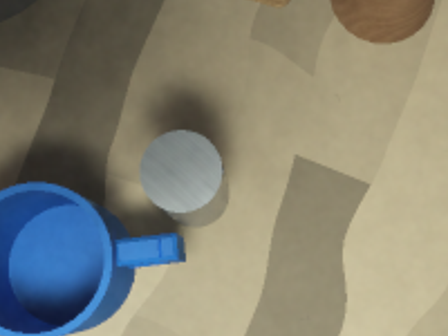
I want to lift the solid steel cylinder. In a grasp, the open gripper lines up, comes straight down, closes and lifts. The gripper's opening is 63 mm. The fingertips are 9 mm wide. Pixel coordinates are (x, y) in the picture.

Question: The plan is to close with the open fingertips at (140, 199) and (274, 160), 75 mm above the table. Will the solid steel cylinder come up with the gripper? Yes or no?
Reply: Yes
